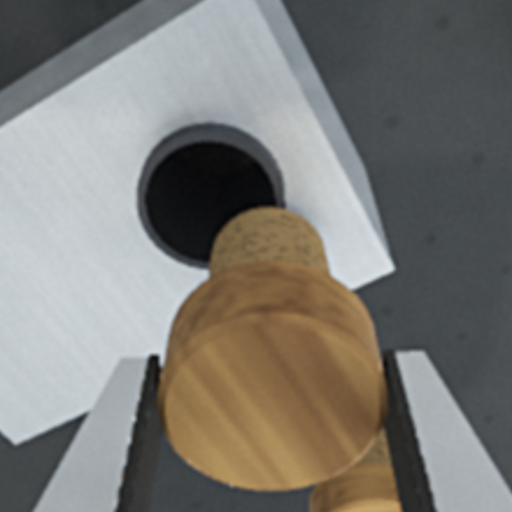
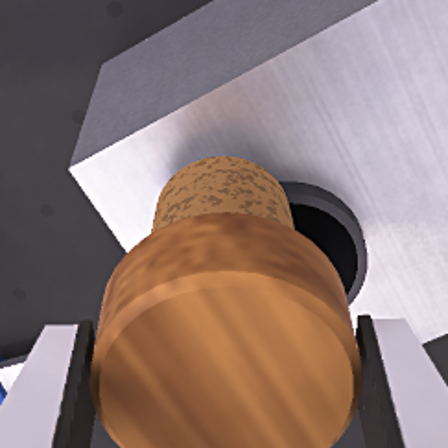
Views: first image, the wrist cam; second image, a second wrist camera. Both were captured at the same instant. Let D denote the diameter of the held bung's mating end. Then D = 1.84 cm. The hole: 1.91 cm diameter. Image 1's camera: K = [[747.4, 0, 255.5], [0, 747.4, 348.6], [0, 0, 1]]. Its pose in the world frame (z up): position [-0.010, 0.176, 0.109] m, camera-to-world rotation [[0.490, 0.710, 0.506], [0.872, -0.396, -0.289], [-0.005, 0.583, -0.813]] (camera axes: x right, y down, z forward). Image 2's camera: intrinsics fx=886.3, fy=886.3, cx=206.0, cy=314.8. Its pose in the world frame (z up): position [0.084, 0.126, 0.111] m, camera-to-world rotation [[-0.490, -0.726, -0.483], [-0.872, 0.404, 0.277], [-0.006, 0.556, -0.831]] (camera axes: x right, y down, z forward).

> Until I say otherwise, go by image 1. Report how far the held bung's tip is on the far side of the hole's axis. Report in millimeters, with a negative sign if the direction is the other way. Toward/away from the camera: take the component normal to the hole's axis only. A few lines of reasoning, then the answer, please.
Image 1: tip at (269, 260), hole at (210, 205)
Image 2: tip at (222, 218), hole at (286, 267)
Let g be the gap along the axis, d the offset away from image 1's camera, and s the offset to the right in image 1
s ≈ 9.0 mm
In image 1 it looks 6.8 mm out along the axis: 0.42 g + 0.9 d - 0.09 s = 6.8
In image 2 it looks -7.2 mm out along the axis: 0.52 g - 0.84 d - 0.19 s = -7.2
Solving: g = 1.8 mm, d = 7.6 mm
Final answer: 7.6
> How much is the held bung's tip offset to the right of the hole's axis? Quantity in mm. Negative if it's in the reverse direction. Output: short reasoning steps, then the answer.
Tip at (269, 260), hole at (210, 205)
Gap along the axis ≈ 1.6 mm
Pushed straight in, it lands at (269, 255)
Its miss has a component of 60.8 px right
Scale that way ≈ 6.77 px/mm
Offset = 60.8 / 6.77 = 9.0 mm
Final answer: 9.0
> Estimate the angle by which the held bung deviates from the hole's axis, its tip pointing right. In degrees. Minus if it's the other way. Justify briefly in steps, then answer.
Tip at (269, 260)
30 mm back along its center line: (271, 385)
If it were straight, that would be at (271, 385)
The difference has a component of 0.0 px right
At about 8.57 px/mm, that's 0.0 / 8.57 = 0.0 mm
Its back end leans asin(0.0 / 30) = 0° that way
Final answer: 0
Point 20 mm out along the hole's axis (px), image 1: (202, 274)
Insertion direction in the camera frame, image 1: [0.00, -0.58, 0.81]
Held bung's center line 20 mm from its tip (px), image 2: (224, 305)
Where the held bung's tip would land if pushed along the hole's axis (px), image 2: (222, 212)
